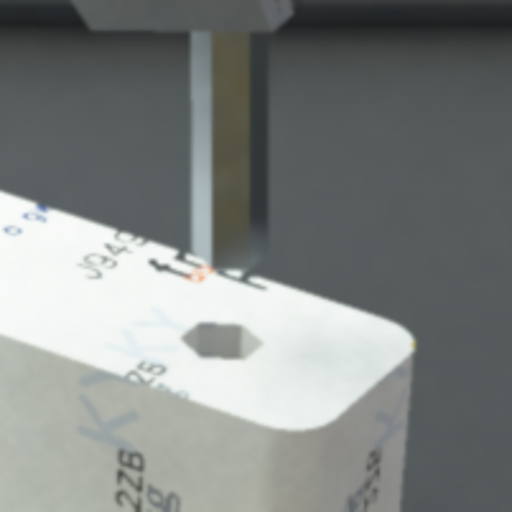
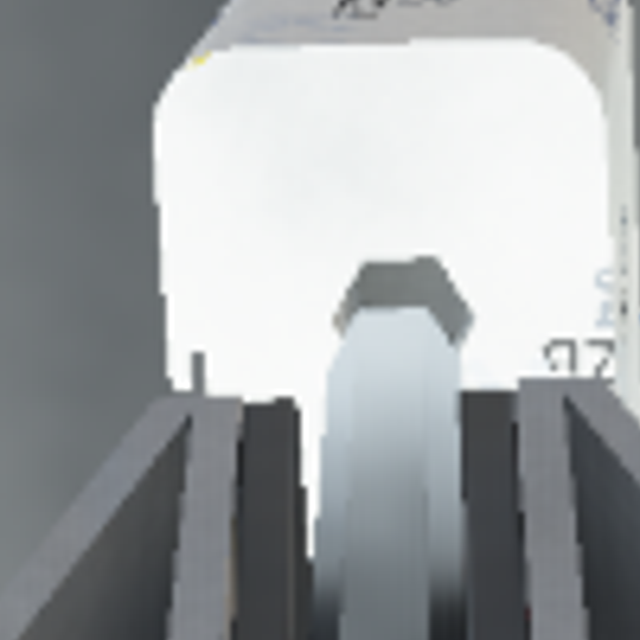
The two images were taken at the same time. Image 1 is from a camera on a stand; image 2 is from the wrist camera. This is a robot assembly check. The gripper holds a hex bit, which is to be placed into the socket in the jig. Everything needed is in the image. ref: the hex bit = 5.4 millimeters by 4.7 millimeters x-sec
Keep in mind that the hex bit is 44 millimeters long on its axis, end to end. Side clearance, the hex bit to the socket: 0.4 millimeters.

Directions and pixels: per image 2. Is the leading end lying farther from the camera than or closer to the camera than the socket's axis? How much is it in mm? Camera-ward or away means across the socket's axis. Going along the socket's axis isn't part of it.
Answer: 0.6 mm closer
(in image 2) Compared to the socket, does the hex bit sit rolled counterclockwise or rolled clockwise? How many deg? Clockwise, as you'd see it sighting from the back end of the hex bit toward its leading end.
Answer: 0.0 degrees
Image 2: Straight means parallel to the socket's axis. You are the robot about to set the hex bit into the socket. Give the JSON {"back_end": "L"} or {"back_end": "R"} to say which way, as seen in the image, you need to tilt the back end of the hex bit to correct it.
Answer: {"back_end": "L"}
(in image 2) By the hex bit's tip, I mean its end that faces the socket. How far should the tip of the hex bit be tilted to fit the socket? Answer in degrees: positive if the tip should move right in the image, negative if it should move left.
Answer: +5.7°
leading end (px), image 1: (230, 255)
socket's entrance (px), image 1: (221, 340)
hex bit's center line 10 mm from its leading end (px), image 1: (230, 136)
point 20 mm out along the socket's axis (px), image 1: (239, 93)
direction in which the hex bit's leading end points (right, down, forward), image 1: [0.05, 0.90, 0.43]
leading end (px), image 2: (395, 363)
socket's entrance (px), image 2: (403, 320)
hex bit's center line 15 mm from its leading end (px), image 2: (392, 496)
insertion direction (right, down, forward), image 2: [0.09, -0.21, 0.97]
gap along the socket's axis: 7.3 mm
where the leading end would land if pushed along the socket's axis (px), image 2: (413, 309)
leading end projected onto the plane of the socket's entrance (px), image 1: (224, 345)
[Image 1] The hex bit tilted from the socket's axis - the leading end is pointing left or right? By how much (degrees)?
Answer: 3.5 degrees right
